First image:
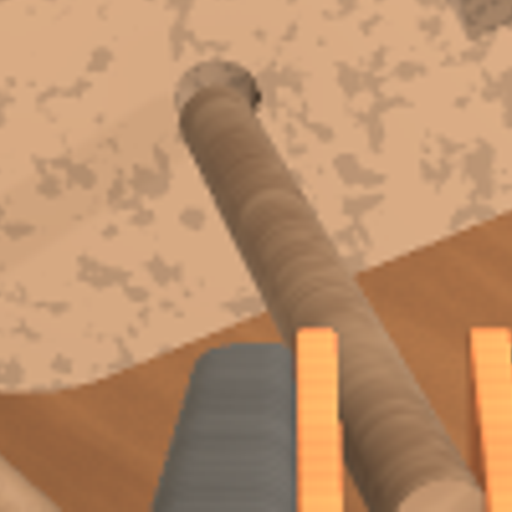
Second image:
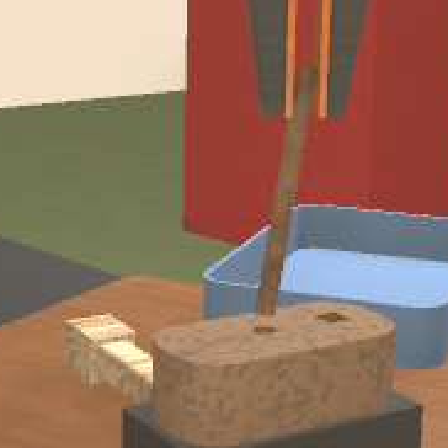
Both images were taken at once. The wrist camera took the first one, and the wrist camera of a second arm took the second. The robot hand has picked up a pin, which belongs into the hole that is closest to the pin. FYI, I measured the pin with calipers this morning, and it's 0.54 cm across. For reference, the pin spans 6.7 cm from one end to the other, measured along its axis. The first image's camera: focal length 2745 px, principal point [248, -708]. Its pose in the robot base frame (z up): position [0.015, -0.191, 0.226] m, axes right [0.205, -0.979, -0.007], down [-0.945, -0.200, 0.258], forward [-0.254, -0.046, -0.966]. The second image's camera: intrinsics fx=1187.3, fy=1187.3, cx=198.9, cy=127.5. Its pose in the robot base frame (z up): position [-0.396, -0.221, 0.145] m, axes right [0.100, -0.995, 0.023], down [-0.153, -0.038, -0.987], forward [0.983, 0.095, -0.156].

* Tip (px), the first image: [216, 121]
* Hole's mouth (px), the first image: [217, 97]
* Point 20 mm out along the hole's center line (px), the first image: [212, 258]
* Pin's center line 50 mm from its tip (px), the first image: [366, 395]
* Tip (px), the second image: [264, 315]
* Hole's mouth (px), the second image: [264, 330]
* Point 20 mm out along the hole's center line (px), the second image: [266, 256]
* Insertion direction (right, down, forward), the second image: [-0.02, 0.99, 0.16]
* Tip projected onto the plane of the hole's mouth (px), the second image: [264, 329]
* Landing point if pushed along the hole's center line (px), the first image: [217, 92]

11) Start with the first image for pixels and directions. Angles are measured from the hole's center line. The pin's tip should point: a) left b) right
b

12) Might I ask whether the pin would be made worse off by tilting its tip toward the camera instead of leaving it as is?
No

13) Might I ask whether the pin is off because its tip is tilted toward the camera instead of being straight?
No

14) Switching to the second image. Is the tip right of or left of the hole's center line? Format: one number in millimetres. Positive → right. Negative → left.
-0.1

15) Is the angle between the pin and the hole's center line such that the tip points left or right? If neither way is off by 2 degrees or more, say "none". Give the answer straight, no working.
Left

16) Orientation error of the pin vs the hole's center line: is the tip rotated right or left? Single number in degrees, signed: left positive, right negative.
8.0
